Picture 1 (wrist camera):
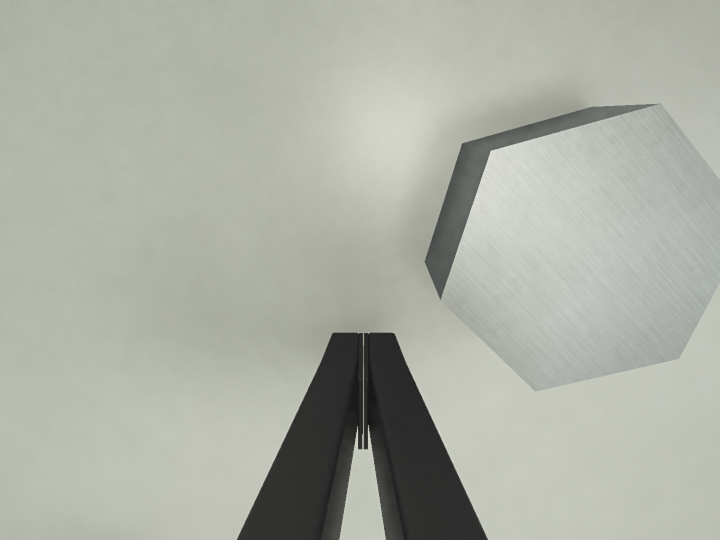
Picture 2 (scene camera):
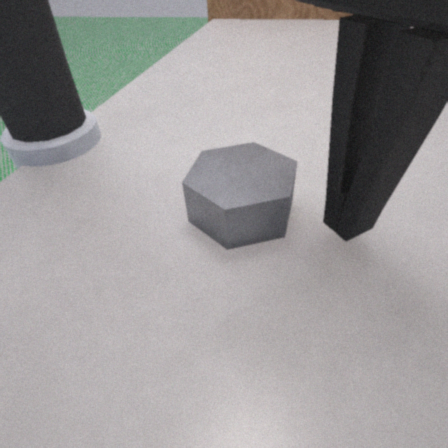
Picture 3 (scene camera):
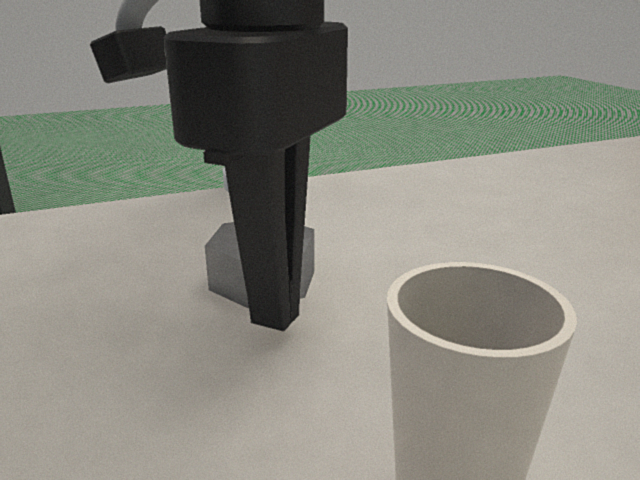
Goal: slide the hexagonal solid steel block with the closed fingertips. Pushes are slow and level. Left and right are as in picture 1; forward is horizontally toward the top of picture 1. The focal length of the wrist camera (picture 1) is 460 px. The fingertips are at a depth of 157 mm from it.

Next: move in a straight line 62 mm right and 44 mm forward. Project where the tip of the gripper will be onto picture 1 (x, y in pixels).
(563, 239)

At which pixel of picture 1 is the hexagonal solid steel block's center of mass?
(564, 244)

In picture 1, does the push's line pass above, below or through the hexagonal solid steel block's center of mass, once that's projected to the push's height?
Through it

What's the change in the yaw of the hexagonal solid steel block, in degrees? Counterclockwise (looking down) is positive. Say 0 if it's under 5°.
0
